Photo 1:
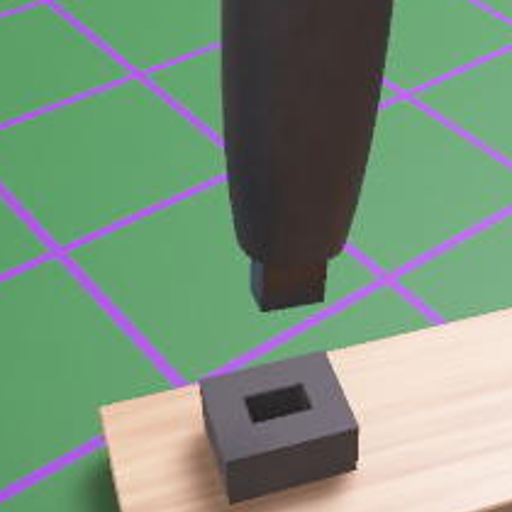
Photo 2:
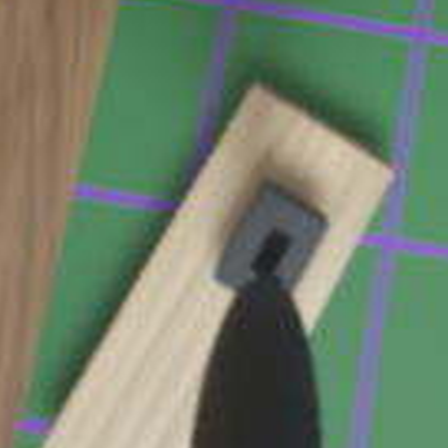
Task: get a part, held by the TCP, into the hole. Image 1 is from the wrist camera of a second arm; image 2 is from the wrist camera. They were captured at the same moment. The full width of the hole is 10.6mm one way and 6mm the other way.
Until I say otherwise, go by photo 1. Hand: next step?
Swing the part's back end 4.5° left and 6.0° towards the camera, pivoting on its tip. Roll it 2.3° clockwise, as seen from its back end. Shift the part 2 mm left and 1 mm away from the camera. Then guide it straight in.
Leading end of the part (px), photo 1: [286, 297]
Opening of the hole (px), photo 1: [277, 402]
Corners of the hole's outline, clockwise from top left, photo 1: [243, 397], [301, 383], [311, 408], [252, 423]
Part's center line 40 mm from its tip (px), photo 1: [303, 61]
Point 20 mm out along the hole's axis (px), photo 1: [274, 323]
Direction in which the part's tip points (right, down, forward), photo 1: [-0.10, 0.79, 0.61]
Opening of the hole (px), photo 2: [271, 253]
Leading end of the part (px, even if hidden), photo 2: [259, 294]
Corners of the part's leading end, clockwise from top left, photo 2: [260, 266], [282, 278], [259, 321], [237, 310]
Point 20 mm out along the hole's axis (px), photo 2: [270, 279]
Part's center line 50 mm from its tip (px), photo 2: [255, 445]
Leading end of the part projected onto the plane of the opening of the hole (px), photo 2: [262, 257]
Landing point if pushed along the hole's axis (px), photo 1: [289, 406]

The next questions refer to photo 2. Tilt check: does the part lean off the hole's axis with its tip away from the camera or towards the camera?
Towards

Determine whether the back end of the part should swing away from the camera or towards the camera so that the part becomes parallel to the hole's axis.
Towards
